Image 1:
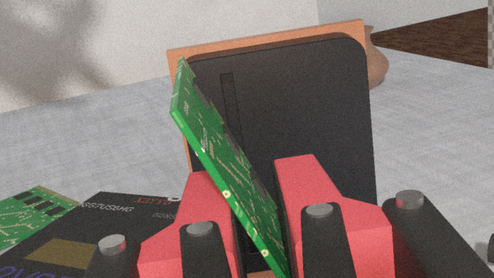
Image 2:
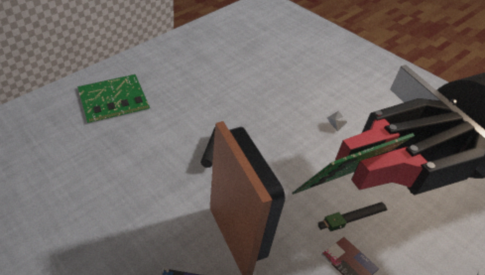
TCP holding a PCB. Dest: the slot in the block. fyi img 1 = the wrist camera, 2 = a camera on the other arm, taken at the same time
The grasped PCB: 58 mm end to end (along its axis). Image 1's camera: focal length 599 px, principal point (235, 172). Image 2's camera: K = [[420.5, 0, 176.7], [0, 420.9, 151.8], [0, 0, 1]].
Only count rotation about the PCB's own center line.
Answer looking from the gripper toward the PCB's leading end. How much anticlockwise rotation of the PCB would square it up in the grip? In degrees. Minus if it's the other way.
-22
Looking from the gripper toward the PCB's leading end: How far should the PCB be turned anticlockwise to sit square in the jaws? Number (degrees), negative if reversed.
-22
